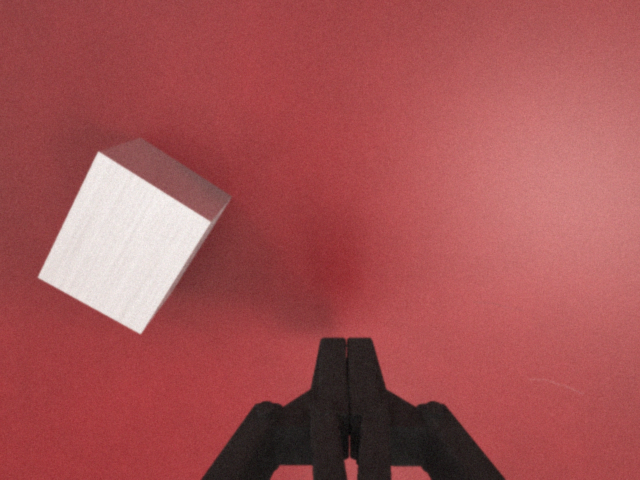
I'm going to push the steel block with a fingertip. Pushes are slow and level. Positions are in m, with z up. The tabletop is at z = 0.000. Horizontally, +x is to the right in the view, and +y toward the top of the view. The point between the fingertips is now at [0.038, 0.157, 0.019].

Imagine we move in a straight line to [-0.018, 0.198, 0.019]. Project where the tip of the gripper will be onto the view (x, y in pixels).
[167, 240]

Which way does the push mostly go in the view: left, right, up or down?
left

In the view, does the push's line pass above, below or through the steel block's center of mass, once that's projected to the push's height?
Above it

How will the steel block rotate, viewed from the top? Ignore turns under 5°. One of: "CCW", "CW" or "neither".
CCW

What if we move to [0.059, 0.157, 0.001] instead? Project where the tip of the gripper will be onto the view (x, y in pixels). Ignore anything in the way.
[401, 329]

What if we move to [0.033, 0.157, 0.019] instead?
[332, 356]

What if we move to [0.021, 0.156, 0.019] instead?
[297, 356]

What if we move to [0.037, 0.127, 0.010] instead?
[341, 406]
